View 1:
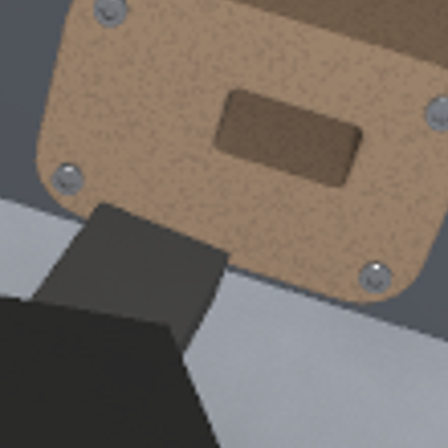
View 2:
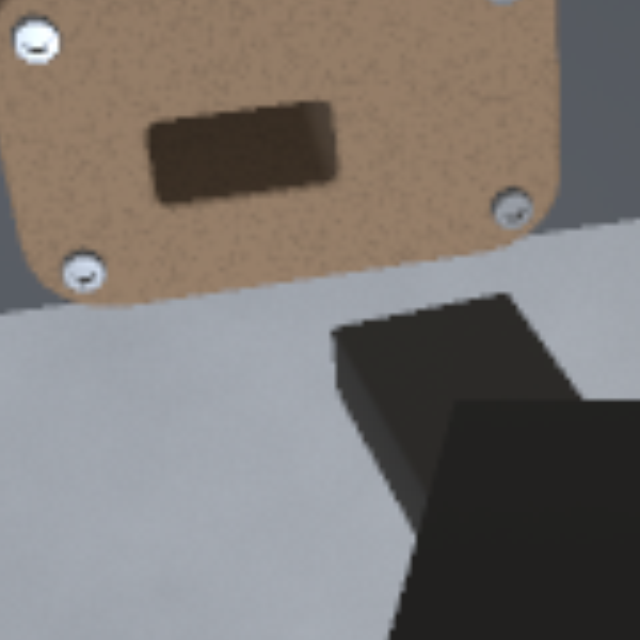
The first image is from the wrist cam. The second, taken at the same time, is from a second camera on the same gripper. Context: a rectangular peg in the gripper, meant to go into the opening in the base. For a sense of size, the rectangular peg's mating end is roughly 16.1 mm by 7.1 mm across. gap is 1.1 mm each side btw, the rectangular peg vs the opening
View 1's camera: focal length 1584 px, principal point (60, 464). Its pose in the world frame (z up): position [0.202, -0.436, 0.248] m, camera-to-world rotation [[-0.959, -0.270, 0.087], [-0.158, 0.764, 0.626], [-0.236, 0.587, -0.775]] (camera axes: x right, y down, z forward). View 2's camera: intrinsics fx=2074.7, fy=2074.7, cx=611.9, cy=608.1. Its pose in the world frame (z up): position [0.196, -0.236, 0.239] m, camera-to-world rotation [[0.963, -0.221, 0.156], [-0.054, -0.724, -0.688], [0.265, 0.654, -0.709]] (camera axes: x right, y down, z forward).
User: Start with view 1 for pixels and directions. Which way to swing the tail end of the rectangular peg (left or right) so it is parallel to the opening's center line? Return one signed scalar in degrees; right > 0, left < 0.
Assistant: 7
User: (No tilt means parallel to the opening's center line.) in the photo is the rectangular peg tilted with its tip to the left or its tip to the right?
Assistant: right
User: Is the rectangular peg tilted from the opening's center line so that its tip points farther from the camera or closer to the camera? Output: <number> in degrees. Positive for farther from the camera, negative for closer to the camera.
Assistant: -4
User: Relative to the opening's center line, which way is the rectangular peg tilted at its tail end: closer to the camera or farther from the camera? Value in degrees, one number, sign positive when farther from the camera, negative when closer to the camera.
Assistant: 4
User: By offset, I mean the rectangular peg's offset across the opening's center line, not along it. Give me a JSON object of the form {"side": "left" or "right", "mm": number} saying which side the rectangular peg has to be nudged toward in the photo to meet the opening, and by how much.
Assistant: {"side": "right", "mm": 10.5}
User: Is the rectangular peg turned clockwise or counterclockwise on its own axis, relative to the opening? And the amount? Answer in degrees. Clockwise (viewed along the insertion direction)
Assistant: 1° clockwise
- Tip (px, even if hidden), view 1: (159, 248)
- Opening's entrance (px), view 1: (286, 140)
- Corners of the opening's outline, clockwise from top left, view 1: (230, 88), (365, 130), (341, 192), (210, 150)
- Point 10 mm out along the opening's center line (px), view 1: (276, 174)
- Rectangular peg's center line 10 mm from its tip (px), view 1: (130, 293)
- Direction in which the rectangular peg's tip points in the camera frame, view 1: [0.36, -0.59, 0.72]
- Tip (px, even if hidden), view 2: (421, 340)
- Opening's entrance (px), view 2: (244, 154)
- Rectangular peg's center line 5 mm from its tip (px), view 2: (438, 369)
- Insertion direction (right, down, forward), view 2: [-0.26, -0.65, 0.71]
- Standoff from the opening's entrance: 35.9 mm
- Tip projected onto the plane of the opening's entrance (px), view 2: (349, 138)
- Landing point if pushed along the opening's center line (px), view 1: (210, 117)
